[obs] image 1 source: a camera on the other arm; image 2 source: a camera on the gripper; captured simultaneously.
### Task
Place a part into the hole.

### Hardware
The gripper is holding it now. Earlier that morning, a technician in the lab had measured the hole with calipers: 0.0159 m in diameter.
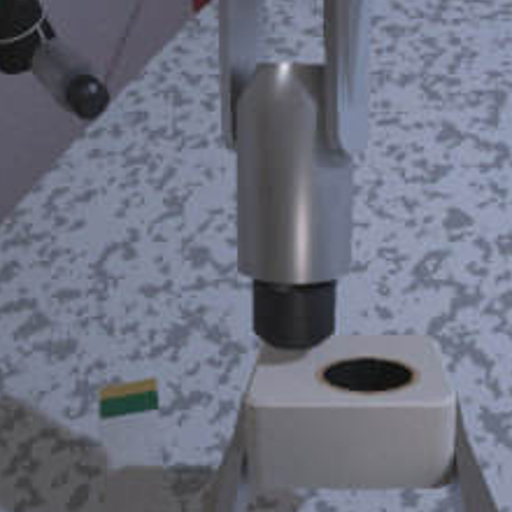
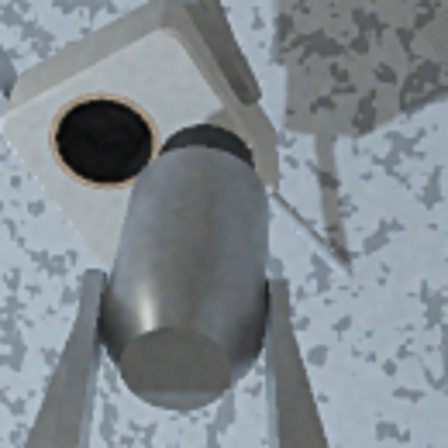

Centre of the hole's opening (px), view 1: (367, 374)
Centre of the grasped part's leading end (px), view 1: (293, 339)
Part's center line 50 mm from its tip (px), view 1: (296, 65)
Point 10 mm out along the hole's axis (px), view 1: (368, 320)
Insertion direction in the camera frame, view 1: [0.00, 0.98, 0.18]
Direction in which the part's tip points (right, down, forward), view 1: [-0.02, 0.98, 0.22]
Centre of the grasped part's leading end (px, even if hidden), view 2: (206, 160)
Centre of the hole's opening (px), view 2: (104, 142)
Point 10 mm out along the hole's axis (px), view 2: (96, 175)
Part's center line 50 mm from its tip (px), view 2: (175, 369)
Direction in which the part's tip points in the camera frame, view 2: [0.10, -0.40, 0.91]
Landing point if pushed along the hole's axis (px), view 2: (207, 150)
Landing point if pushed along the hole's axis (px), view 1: (294, 355)
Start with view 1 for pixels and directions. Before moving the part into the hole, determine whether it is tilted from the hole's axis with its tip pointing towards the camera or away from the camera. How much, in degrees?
Away, 2°
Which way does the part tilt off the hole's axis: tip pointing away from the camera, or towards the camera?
Away
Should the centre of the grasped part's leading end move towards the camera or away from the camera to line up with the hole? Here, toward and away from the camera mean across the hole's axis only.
Towards
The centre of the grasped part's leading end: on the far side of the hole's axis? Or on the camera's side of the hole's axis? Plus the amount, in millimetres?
Far side, 9.8 mm
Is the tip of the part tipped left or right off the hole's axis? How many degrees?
Left, 1°
